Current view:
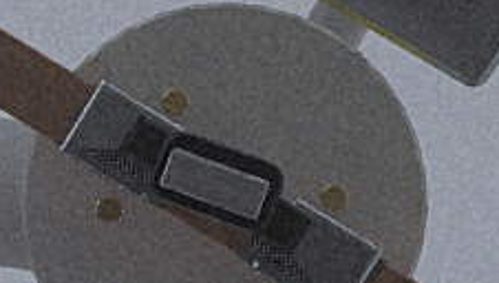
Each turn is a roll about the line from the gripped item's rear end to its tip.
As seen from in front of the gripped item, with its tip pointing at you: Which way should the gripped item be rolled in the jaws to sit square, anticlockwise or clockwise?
clockwise

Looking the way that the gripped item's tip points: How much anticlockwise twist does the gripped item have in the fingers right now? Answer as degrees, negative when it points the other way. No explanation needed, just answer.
-11.3

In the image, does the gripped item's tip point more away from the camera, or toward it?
toward
